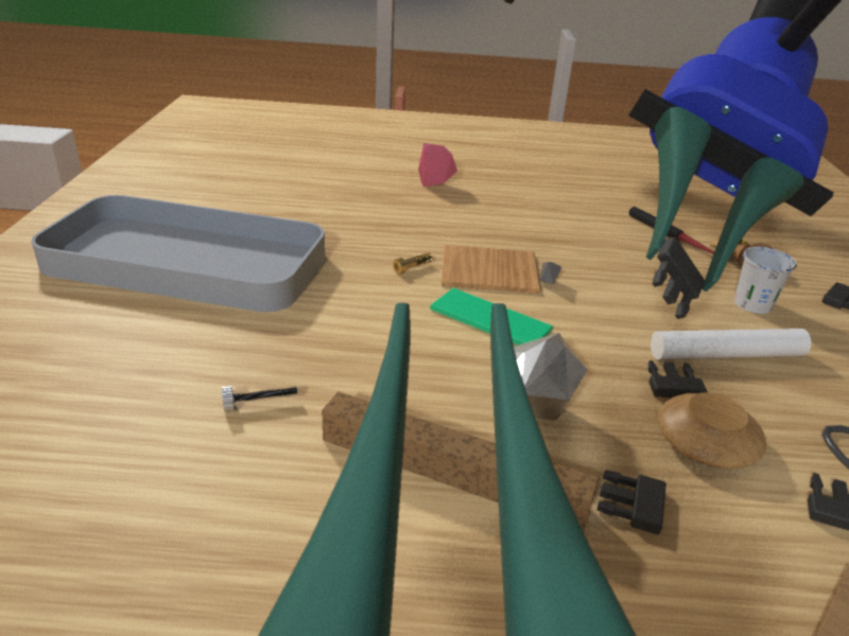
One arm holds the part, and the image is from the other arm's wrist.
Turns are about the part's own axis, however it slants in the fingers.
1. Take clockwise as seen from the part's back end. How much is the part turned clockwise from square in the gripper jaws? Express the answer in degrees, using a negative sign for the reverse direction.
-30
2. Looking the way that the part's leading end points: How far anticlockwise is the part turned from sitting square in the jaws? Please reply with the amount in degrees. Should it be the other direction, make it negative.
+30
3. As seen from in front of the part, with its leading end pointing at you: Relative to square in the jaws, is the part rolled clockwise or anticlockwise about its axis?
Clockwise
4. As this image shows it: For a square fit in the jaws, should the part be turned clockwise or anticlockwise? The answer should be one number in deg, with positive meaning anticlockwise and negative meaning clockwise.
+30
